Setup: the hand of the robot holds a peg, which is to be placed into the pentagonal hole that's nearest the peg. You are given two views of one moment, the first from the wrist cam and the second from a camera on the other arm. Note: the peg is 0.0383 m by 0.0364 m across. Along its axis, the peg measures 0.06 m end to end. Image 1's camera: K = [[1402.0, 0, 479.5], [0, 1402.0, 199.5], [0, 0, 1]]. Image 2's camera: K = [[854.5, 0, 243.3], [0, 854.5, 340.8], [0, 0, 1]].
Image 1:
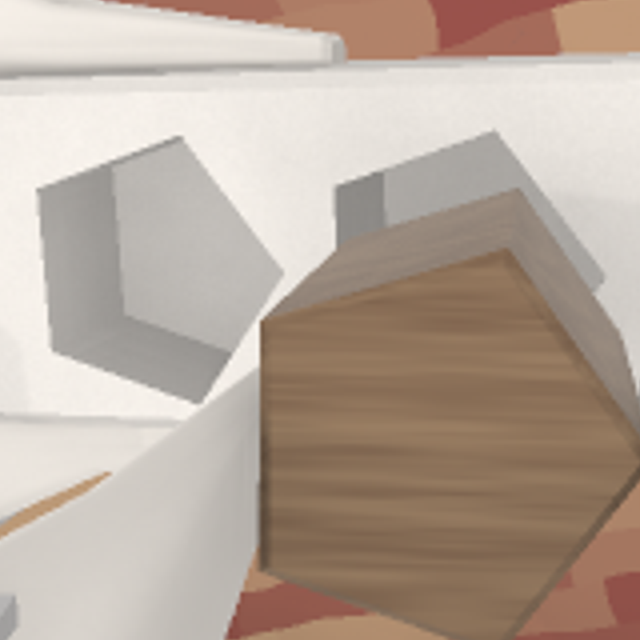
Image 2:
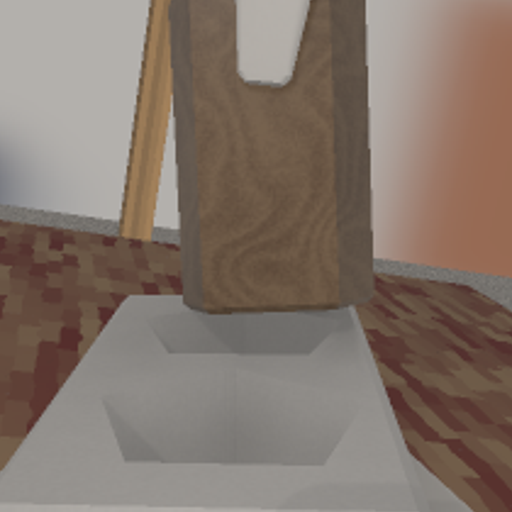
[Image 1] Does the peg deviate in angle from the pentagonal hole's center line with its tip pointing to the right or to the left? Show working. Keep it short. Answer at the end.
Tip at (469, 328)
50 mm back along its center line: (442, 426)
If it were straight, that would be at (350, 453)
The difference has a component of 90.4 px to the right
At about 9.77 px/mm, that's 90.4 / 9.77 = 9.3 mm
Its tail end leans asin(9.3 / 50) = 11° that way, so its tip points to the left
Answer: left

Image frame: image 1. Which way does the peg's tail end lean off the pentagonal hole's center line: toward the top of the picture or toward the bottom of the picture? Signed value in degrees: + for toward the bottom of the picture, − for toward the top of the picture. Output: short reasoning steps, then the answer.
Tip at (469, 328)
50 mm back along its center line: (442, 426)
If it were straight, that would be at (350, 453)
The difference has a component of 31.2 px toward the top of the picture
At about 9.72 px/mm, that's 31.2 / 9.72 = 3.2 mm
Its tail end leans asin(3.2 / 50) = 4° that way, so its tip points toward the bottom of the picture
Answer: -4

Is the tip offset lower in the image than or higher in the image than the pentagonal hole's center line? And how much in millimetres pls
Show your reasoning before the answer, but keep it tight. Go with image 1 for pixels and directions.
Tip at (469, 328), pentagonal hole at (455, 274)
Gap along the axis ≈ 3.6 mm
Pushed straight in, it lands at (475, 321)
Its miss has a component of 46.1 px toward the bottom of the picture
Scale that way ≈ 7.18 px/mm
Offset = 46.1 / 7.18 = 6.4 mm
Answer: lower, 6.4 mm
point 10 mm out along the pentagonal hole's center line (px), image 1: (436, 291)
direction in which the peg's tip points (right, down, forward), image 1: [0.04, -0.10, 0.99]
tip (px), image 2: (276, 307)
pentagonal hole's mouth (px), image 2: (241, 328)
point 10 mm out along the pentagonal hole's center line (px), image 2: (242, 277)
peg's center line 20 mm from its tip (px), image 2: (272, 202)
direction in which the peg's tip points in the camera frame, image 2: [0.04, 0.99, 0.09]
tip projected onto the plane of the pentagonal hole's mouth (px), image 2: (276, 325)

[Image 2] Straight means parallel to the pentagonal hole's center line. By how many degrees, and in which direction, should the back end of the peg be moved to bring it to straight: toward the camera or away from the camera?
11°, toward the camera

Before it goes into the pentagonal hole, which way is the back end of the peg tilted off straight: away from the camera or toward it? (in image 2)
The back end is tilted 11° away from the camera.

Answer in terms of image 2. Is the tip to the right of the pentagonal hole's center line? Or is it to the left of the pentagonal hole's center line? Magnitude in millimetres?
right, 6.6 mm
